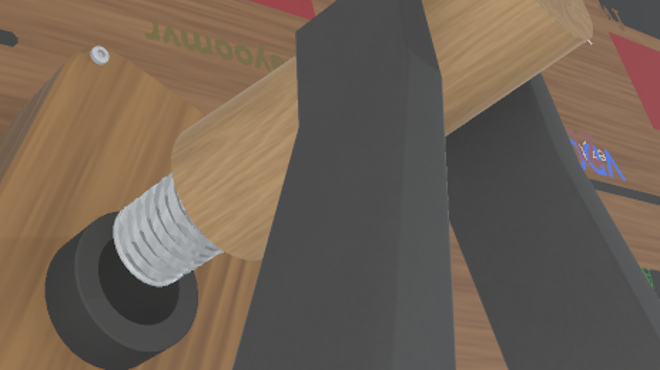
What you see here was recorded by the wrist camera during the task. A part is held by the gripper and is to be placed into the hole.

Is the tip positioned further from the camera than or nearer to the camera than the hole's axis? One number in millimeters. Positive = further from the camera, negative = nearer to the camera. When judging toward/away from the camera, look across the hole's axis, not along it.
4.5

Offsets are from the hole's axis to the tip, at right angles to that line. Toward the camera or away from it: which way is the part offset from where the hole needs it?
Away

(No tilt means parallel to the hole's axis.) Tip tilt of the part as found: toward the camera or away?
As found, the tip is tilted 6.8° toward the camera.
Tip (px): [146, 245]
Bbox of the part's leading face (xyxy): [113, 208, 178, 285]
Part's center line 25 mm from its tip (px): [242, 181]
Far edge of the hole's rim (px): [169, 257]
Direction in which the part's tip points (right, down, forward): [-0.62, 0.54, 0.57]
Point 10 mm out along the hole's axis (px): [171, 256]
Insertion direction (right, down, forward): [-0.54, 0.52, 0.66]

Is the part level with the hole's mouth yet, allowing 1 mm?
Yes
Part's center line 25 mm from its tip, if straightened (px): [231, 185]
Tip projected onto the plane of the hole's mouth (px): [143, 247]
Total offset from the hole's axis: 5.9 mm
